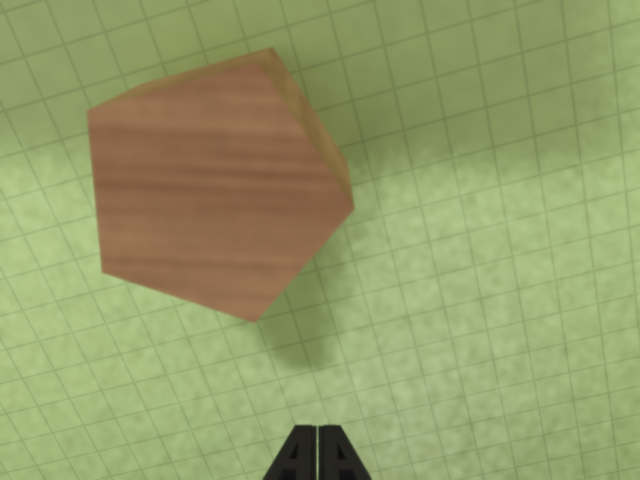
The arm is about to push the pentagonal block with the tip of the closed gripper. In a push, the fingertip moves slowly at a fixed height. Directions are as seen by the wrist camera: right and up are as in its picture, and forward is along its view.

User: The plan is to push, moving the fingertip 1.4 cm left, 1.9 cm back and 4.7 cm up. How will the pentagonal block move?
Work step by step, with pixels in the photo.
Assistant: The push goes from (317, 434) to (242, 224).
In the photo, it goes mostly up.
The center of mass is at (225, 176).
The push's line passes through the center of mass.
Pushing up, through the center of mass, slides it with almost no turn.
Answer: It slides along with almost no turn.

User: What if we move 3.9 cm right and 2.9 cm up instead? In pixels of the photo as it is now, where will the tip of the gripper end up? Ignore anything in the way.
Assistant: (491, 304)

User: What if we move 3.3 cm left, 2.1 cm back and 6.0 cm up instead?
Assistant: (144, 151)

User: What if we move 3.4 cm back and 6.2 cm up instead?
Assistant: (316, 127)
